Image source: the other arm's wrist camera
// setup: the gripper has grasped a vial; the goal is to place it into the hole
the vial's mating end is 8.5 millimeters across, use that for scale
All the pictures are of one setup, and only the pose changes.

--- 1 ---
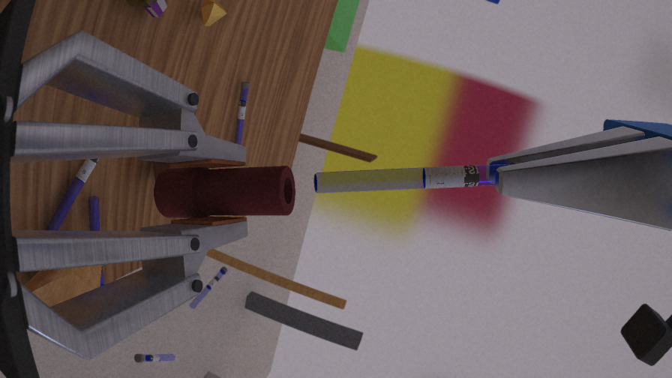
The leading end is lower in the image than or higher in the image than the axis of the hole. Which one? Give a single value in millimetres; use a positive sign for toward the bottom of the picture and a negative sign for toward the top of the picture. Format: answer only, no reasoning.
-2.8
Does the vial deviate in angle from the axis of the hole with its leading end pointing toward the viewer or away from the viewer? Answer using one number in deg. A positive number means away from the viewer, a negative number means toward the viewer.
-3.6
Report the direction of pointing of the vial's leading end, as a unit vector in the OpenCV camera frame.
[-0.99, 0.04, 0.12]
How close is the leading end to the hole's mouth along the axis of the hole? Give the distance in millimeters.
12.0 mm

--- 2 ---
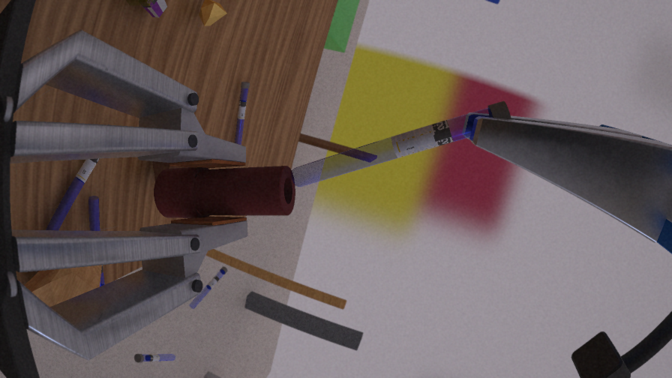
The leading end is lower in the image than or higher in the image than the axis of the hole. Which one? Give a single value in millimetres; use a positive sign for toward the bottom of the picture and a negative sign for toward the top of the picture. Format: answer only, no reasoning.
-5.2
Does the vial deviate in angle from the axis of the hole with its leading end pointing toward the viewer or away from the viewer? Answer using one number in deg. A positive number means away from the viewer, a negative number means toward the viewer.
10.8
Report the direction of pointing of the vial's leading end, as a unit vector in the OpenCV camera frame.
[-0.90, 0.26, 0.35]
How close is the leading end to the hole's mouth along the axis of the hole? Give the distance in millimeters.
2.6 mm

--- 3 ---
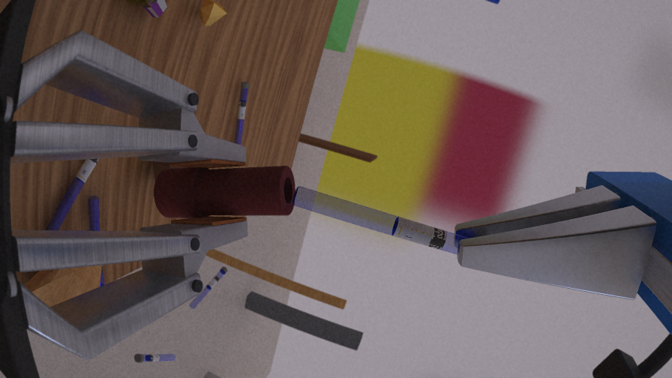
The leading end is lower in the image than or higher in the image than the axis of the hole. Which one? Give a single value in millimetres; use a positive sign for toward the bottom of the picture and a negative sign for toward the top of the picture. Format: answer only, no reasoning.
2.0
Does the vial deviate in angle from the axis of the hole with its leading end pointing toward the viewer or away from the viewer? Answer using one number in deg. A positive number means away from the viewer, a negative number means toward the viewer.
-10.3
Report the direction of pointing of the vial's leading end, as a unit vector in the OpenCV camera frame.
[-0.96, -0.30, 0.00]
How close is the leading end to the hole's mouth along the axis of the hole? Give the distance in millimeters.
2.8 mm

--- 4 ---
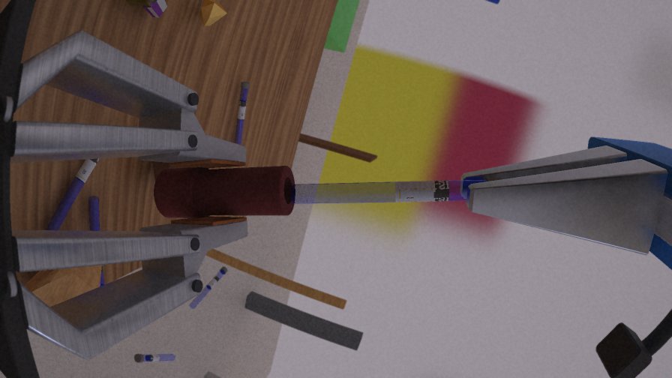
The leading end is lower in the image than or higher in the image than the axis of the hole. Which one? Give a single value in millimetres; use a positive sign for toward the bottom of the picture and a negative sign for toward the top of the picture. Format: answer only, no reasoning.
1.5
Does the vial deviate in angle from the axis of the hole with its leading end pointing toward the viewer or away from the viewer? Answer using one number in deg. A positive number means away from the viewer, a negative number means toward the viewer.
0.0
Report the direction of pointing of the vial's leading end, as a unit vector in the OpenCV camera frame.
[-0.98, 0.02, 0.18]
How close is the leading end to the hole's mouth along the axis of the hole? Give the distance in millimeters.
0.2 mm

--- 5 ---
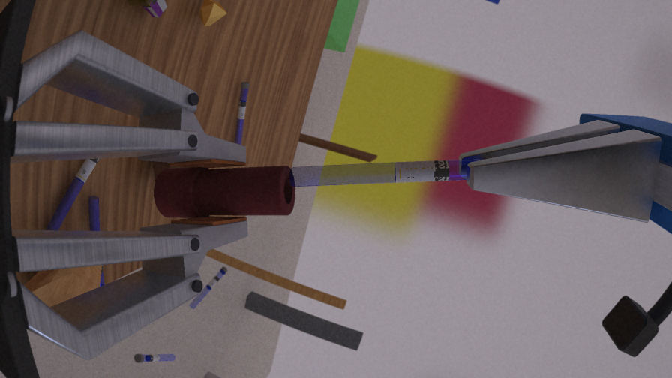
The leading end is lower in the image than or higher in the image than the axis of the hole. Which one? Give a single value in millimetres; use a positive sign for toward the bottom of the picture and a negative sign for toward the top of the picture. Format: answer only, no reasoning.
-5.6
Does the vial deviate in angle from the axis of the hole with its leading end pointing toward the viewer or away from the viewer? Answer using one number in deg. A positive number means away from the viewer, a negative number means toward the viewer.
-2.5
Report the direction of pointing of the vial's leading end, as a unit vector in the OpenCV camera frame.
[-0.99, 0.04, 0.14]
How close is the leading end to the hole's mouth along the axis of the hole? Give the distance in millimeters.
0.3 mm

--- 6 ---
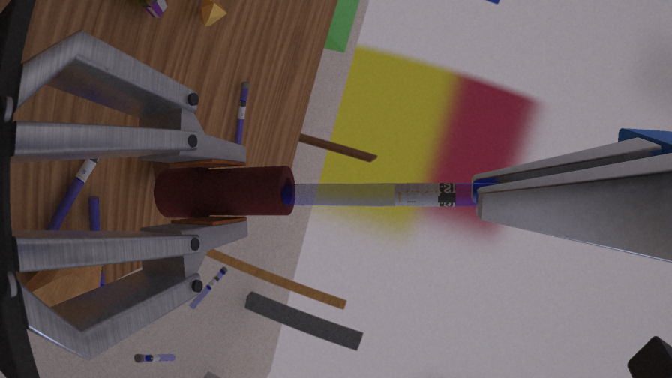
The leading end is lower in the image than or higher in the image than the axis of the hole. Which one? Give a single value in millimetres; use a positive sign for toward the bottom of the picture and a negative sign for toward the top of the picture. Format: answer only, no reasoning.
1.6
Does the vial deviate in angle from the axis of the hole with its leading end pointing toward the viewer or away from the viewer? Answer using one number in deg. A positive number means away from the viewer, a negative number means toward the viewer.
5.3
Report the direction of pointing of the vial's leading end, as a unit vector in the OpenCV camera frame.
[-0.96, 0.00, 0.27]
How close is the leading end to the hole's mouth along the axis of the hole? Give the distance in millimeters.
0.5 mm

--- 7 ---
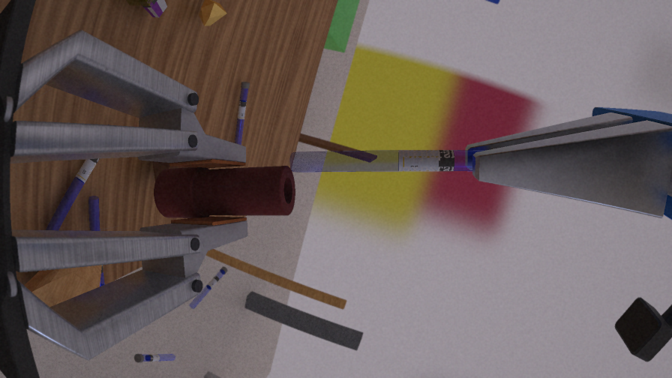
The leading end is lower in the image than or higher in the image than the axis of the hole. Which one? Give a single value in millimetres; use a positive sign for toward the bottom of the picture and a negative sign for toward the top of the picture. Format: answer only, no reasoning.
-11.8
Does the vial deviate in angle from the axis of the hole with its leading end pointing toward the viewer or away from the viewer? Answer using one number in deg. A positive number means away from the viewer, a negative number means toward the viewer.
-1.0
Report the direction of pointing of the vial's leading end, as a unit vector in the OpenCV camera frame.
[-0.99, 0.00, 0.16]
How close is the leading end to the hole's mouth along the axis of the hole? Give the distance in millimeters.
1.9 mm
